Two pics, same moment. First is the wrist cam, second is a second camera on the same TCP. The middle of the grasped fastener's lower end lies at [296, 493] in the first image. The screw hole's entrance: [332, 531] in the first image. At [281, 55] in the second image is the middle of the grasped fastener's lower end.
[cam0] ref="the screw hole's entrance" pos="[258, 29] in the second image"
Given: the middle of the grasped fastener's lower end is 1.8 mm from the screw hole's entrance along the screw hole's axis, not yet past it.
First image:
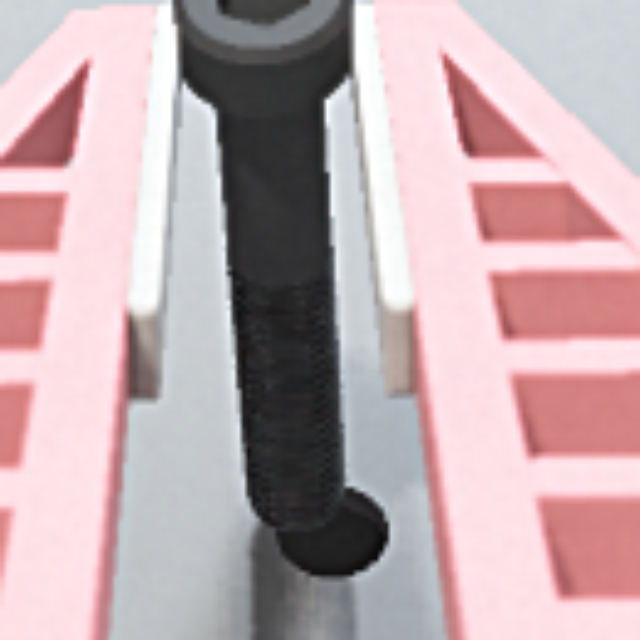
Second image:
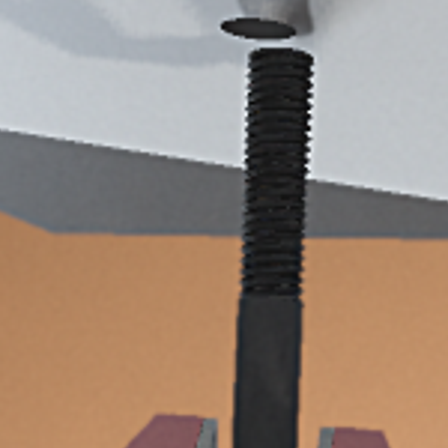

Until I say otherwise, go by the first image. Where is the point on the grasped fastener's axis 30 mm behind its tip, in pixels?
[272, 141]
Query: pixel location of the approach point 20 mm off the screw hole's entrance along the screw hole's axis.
[329, 307]
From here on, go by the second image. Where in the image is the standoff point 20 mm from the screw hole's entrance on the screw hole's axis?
[242, 256]
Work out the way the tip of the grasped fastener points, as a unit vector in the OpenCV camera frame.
[0.04, -1.00, 0.05]
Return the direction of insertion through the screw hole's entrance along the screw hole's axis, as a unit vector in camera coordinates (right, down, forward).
[0.07, -1.00, 0.05]
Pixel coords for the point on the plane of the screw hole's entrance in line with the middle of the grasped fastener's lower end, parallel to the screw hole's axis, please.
[282, 35]
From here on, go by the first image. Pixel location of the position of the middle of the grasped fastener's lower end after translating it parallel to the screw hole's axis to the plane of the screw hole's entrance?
[297, 512]
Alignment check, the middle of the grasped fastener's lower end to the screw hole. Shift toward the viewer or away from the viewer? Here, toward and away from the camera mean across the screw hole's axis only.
toward
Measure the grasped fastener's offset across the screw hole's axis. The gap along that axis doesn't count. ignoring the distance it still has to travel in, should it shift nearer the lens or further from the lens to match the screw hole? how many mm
nearer the lens, 1.4 mm
